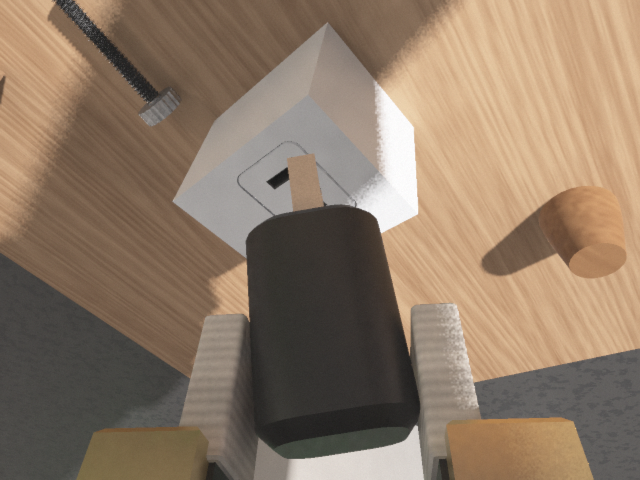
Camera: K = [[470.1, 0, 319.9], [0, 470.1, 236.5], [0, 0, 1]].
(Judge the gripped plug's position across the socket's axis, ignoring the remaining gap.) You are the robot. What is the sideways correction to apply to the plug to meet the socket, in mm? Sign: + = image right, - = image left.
-0.9 mm
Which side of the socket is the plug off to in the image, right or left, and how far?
Right, 0.9 mm
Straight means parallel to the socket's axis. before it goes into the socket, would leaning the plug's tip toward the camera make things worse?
yes
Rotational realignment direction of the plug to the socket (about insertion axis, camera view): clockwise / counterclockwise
counterclockwise
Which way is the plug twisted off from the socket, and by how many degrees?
Clockwise, 35°
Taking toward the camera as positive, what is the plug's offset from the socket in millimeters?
14.2 mm
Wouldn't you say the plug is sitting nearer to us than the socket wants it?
Yes
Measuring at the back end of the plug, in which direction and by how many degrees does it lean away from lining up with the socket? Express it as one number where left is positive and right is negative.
-16°
